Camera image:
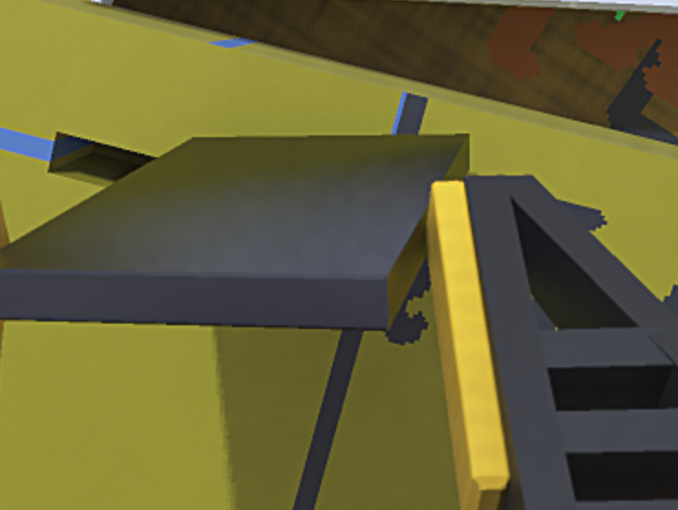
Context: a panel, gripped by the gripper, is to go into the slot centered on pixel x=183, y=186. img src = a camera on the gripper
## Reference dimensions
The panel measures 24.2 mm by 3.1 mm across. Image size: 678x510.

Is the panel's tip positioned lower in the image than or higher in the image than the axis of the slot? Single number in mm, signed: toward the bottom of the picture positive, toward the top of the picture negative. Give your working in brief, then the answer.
Tip at (328, 152), slot at (183, 186)
Gap along the axis ≈ 1.8 mm
Pushed straight in, it lands at (329, 150)
Its miss has a component of 38.0 px toward the top of the picture
Scale that way ≈ 11.21 px/mm
Offset = 38.0 / 11.21 = 3.4 mm
=> -3.4
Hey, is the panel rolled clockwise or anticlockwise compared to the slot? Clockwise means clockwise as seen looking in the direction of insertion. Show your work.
Across its tip, its midline runs from (327, 135) to (328, 170)
Matched to the slot, that would run from (332, 135) to (323, 169)
So it's rolled about 16° anticlockwise
=> anticlockwise
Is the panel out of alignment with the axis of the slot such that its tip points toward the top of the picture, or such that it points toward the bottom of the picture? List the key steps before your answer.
Tip at (328, 152)
30 mm back along its center line: (247, 227)
If it were straight, that would be at (306, 196)
The difference has a component of 32.9 px toward the bottom of the picture
At about 14.86 px/mm, that's 32.9 / 14.86 = 2.2 mm
Its back end leans asin(2.2 / 30) = 4° that way, so its tip points toward the top of the picture
=> up
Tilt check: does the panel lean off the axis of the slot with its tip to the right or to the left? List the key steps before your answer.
Tip at (328, 152)
30 mm back along its center line: (247, 227)
If it were straight, that would be at (306, 196)
The difference has a component of 59.4 px to the left
At about 14.96 px/mm, that's 59.4 / 14.96 = 4.0 mm
Its back end leans asin(4.0 / 30) = 8° that way, so its tip points to the right
=> right
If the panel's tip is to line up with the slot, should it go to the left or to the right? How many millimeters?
left, 13.0 mm
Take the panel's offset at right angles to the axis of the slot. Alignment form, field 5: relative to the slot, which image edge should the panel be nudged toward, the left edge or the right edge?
Left edge
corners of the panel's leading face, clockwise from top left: (193, 136), (469, 133), (469, 169), (195, 170)
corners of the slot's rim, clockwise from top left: (56, 131), (323, 200), (312, 241), (47, 172)
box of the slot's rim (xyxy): [47, 131, 323, 241]
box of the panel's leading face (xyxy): [193, 133, 469, 170]
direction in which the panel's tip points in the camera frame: [0.29, -0.26, 0.92]
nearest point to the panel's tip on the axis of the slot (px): (180, 188)
